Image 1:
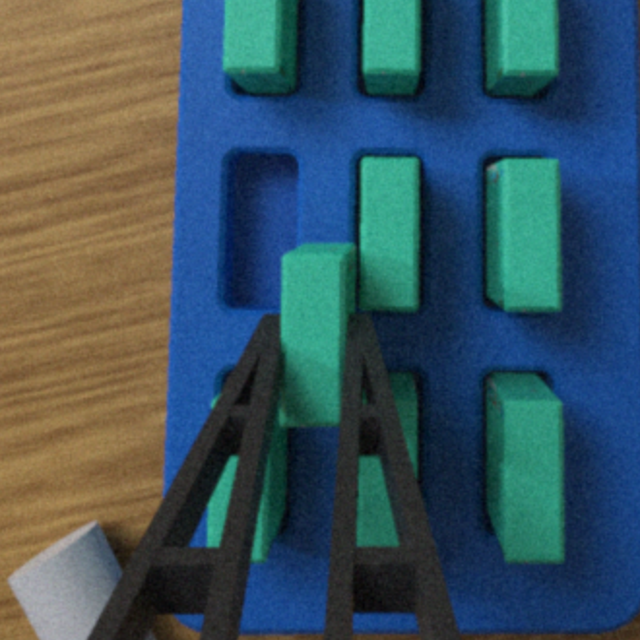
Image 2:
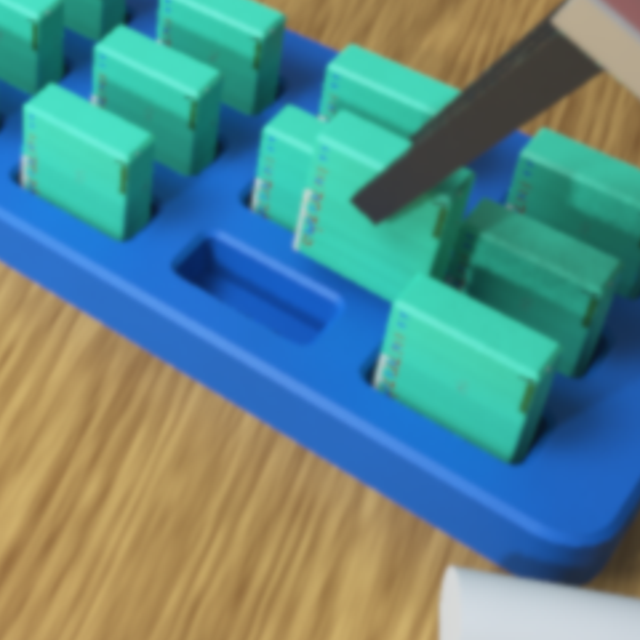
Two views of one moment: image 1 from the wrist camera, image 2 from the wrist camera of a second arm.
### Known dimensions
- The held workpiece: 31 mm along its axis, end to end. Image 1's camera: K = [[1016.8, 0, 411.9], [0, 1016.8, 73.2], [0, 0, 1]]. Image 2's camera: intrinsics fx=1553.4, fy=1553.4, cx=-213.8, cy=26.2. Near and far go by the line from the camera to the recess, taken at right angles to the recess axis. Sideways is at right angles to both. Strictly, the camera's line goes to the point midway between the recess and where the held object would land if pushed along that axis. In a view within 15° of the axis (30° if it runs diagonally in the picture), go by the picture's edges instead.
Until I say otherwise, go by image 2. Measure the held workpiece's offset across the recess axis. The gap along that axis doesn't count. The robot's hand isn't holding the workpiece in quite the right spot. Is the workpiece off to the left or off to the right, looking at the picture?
It's off to the right.
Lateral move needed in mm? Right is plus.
-18.3 mm
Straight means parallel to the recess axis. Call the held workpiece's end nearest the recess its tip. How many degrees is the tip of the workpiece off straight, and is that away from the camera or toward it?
2°, away from the camera
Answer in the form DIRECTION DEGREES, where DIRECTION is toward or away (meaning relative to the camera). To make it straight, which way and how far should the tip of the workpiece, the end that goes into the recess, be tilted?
toward 2
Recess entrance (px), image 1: (260, 230)
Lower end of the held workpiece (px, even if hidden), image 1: (328, 314)
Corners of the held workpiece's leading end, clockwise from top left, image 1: (306, 246), (351, 247), (350, 382), (304, 382)
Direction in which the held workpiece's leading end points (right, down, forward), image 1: [0.00, 0.11, 0.99]
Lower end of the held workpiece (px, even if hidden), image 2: (365, 268)
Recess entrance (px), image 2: (256, 285)
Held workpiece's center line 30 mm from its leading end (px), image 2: (394, 155)
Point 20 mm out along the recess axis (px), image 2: (267, 210)
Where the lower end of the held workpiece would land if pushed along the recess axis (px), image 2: (362, 283)
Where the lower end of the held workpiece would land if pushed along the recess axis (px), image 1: (329, 312)
